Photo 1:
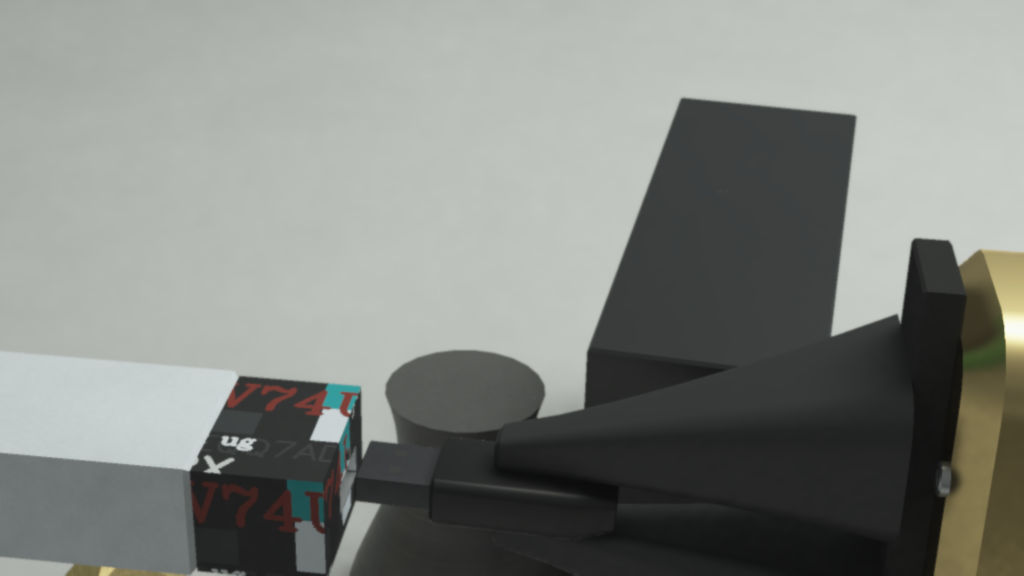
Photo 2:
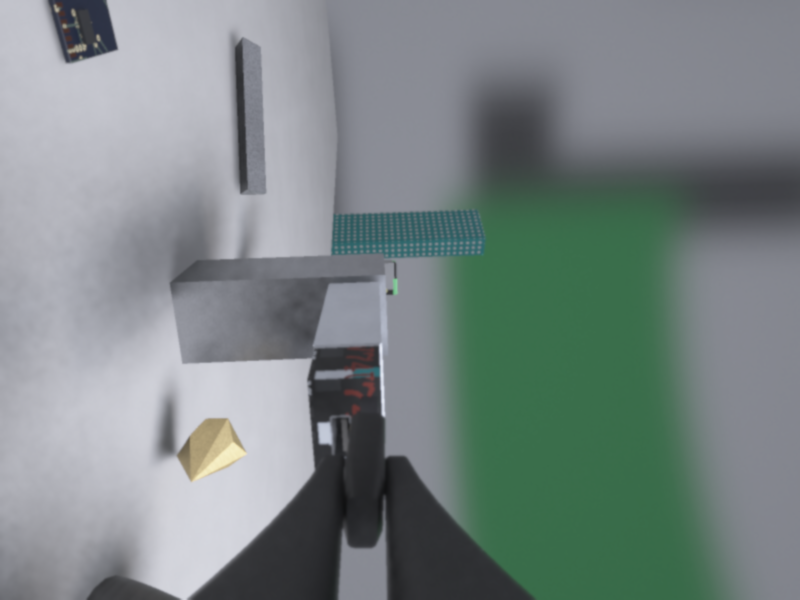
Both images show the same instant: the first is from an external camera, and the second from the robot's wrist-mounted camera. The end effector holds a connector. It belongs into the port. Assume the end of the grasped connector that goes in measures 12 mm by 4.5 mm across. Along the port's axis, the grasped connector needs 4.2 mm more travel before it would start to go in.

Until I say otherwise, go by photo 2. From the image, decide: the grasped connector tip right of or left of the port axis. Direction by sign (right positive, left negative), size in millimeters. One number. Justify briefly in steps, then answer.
Tip at (369, 416), port at (341, 437)
Gap along the axis ≈ 4.2 mm
Pushed straight in, it lands at (369, 408)
Its miss has a component of 26.2 px right
Scale that way ≈ 3.77 px/mm
Offset = 26.2 / 3.77 = 6.9 mm
Final answer: +6.9

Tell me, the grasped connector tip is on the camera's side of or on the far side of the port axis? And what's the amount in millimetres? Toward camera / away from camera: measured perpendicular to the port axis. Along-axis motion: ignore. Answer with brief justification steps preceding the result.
Photo 2: tip at (369, 416), port at (341, 437)
Photo 1: tip at (362, 470), port at (348, 480)
Let g be the gap along the axis, d the offset away from photo 2's camera, and s the offset to the right in photo 2
s ≈ 7.0 mm
In photo 2 it looks -5.6 mm out along the axis: 0.52 g + 0.85 d - 0.04 s = -5.6
In photo 1 it looks 2.1 mm out along the axis: 0.98 g + 0.16 d - 0.09 s = 2.1
Solving: g = 4.2 mm, d = -8.8 mm
Final answer: camera's side, 8.8 mm

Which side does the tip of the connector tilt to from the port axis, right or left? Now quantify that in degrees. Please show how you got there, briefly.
Tip at (369, 416)
30 mm back along its center line: (364, 489)
If it were straight, that would be at (368, 489)
The difference has a component of 4.0 px left
At about 4.84 px/mm, that's 4.0 / 4.84 = 0.8 mm
Its tail end leans asin(0.8 / 30) = 2° that way, so its tip points right
Final answer: right, 2 degrees

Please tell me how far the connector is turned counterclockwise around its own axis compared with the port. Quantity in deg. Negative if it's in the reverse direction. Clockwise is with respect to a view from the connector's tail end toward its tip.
-4

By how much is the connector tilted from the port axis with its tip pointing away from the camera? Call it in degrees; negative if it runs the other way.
0

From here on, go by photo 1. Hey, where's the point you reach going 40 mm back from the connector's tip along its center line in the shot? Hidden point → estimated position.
(614, 499)

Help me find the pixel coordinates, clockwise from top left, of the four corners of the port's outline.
(355, 447), (355, 472), (340, 513), (339, 489)

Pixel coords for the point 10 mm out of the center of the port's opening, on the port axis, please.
(408, 485)

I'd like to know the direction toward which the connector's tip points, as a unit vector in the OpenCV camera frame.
[-0.99, -0.10, 0.09]

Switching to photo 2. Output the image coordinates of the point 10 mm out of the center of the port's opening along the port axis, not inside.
(339, 458)

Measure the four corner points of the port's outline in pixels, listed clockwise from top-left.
(331, 417), (349, 416), (351, 456), (334, 457)

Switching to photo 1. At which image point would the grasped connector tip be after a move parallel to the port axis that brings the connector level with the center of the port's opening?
(336, 467)
